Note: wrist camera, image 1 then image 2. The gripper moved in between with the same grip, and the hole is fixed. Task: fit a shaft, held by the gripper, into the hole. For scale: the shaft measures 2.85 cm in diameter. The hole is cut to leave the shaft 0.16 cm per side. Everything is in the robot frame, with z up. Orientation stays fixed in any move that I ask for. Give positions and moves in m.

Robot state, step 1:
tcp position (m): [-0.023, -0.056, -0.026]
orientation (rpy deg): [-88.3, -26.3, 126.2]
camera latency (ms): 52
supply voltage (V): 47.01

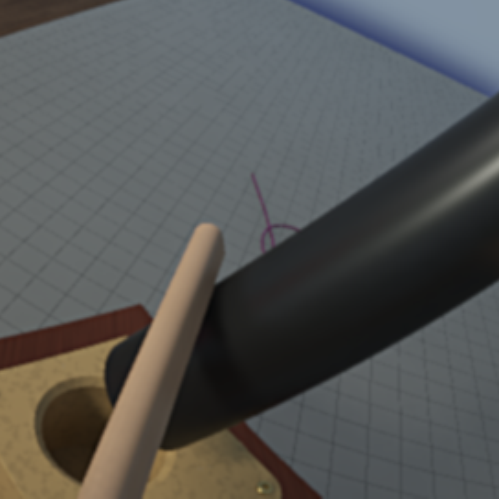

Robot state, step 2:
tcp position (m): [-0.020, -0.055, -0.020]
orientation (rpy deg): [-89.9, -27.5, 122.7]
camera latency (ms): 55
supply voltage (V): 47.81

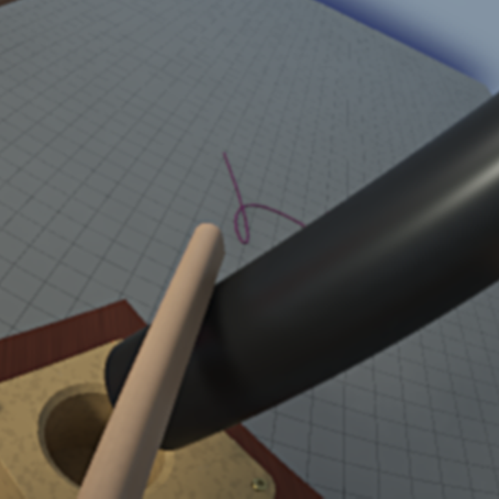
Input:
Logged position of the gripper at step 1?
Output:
[-0.023, -0.056, -0.026]
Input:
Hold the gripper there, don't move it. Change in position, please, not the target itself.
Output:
[0.000, 0.000, 0.000]
